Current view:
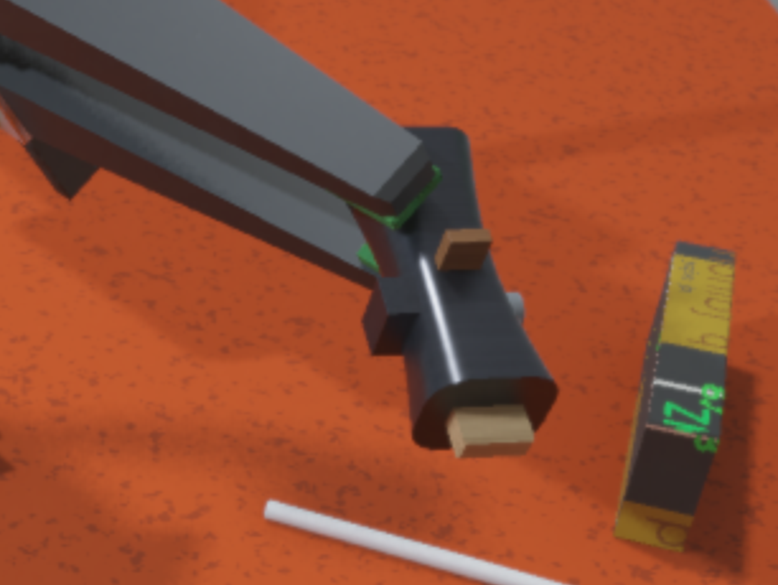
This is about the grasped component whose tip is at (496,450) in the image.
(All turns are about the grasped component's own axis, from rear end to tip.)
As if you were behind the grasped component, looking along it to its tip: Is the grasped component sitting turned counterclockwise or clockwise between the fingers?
counterclockwise
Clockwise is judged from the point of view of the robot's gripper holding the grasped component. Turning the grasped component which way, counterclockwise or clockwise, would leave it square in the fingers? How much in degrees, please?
32° clockwise
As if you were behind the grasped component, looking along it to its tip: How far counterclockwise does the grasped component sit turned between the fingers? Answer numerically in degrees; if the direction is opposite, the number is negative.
32
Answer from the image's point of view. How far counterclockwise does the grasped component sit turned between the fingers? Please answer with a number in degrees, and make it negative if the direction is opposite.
-32
